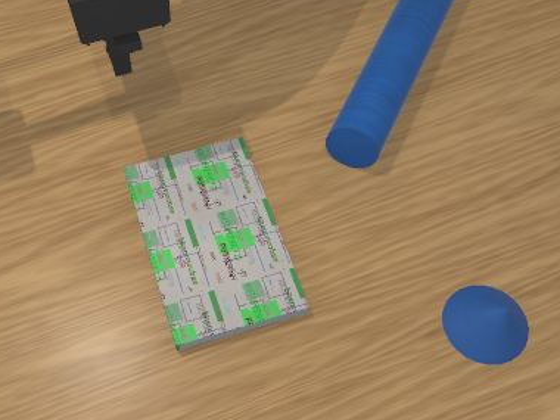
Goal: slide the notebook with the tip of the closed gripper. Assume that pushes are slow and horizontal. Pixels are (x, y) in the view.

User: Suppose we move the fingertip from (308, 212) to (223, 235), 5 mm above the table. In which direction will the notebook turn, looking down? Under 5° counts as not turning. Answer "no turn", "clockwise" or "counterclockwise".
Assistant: no turn
